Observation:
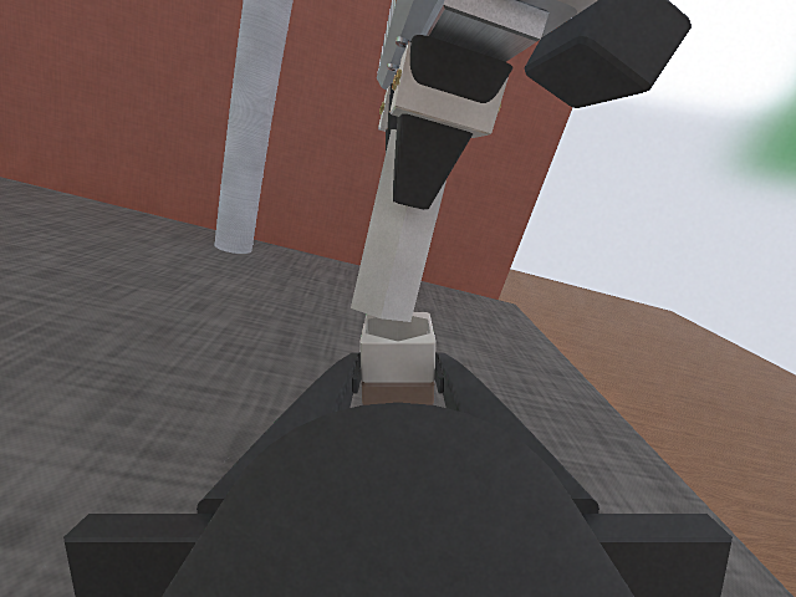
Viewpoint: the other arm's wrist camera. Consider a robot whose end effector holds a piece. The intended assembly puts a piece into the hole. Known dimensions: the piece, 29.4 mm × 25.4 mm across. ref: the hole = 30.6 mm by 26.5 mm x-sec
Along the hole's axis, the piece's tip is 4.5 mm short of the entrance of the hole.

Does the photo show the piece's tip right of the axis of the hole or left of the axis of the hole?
left
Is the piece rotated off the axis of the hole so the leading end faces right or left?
left
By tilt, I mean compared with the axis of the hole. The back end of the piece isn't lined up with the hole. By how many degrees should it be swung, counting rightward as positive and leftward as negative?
-13.9°
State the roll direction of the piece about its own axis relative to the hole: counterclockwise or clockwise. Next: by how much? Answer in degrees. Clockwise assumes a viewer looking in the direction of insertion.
counterclockwise, 0.4°
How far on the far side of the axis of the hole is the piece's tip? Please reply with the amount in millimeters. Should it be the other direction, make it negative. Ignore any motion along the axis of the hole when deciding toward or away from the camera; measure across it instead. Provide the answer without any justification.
4.8
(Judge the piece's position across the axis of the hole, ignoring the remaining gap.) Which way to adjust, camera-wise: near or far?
Near.
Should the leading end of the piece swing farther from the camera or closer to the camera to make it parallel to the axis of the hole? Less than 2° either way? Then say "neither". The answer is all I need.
farther
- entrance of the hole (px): (398, 325)
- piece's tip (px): (381, 312)
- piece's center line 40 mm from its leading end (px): (403, 220)
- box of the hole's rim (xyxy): [365, 313, 430, 340]
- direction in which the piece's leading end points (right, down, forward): [-0.24, 0.96, 0.13]
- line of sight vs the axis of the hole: 67.0°
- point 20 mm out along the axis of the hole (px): (398, 280)
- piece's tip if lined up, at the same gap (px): (398, 315)
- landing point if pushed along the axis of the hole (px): (381, 321)
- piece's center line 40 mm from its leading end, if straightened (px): (379, 217)
